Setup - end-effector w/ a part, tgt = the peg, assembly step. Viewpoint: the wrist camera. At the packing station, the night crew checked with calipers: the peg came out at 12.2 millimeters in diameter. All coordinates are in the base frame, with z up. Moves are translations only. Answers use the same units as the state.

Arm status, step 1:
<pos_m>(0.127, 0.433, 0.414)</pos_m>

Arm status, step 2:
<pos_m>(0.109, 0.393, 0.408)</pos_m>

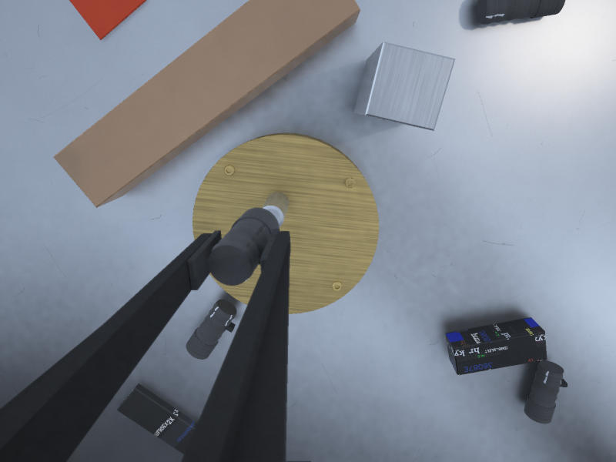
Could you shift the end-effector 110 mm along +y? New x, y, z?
(0.109, 0.503, 0.408)

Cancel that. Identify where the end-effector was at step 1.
(0.127, 0.433, 0.414)
